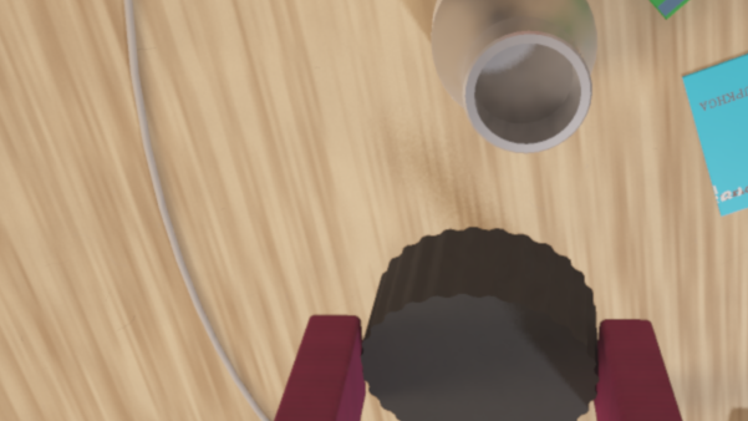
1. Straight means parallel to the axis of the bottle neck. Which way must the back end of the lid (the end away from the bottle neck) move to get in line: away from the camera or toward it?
Toward it
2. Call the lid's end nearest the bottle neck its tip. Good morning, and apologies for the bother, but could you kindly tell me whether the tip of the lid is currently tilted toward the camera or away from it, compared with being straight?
Toward
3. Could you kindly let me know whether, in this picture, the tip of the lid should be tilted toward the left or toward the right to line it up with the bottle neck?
The tip should be tilted toward the left.
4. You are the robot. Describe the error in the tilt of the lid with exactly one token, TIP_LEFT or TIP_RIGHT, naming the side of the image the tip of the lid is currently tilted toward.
TIP_RIGHT
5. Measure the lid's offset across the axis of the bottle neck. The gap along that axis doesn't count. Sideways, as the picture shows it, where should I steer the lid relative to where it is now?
Further right
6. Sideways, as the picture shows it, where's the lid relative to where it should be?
Too far left
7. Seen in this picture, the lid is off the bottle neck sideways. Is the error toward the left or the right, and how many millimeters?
Toward the left, 16.7 mm
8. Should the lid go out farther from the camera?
No
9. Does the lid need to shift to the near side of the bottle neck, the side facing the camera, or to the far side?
near
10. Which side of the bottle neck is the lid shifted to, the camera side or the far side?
The far side, 16.0 mm.
